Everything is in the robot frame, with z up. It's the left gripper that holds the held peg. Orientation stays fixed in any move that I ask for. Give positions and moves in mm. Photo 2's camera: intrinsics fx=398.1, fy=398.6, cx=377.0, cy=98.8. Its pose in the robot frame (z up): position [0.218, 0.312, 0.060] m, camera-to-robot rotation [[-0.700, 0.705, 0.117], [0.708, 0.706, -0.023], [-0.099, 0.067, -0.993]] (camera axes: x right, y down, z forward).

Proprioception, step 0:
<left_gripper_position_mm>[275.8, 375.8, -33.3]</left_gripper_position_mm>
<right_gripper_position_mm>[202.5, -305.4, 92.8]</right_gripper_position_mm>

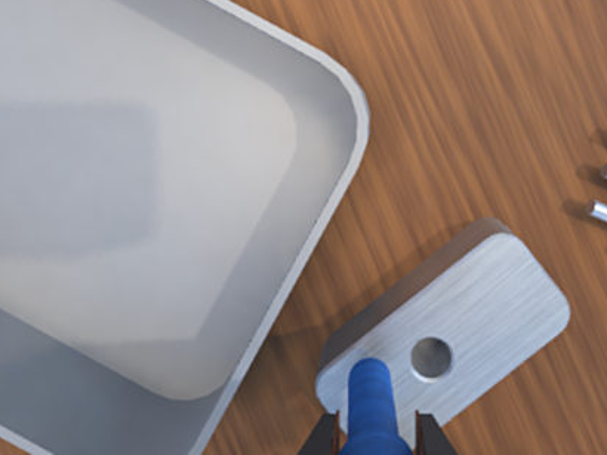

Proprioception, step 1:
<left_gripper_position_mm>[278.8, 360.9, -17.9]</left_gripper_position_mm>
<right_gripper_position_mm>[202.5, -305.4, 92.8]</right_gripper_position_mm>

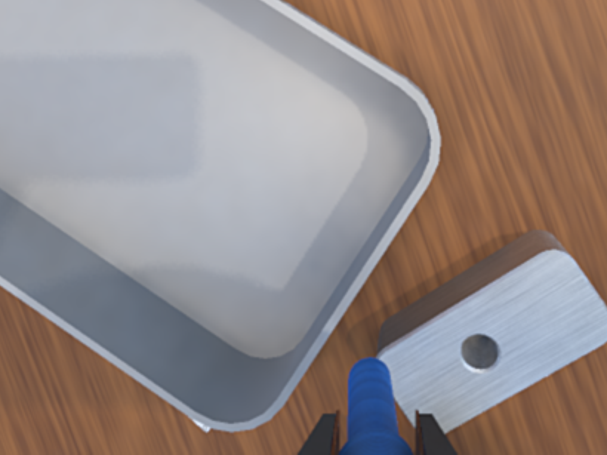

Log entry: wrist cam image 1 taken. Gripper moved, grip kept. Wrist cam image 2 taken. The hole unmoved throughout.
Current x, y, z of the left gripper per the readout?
[278.8, 360.9, -17.9]
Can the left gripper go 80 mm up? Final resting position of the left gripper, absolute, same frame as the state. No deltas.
[278.8, 360.9, 62.1]
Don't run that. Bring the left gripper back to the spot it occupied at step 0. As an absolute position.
[275.8, 375.8, -33.3]
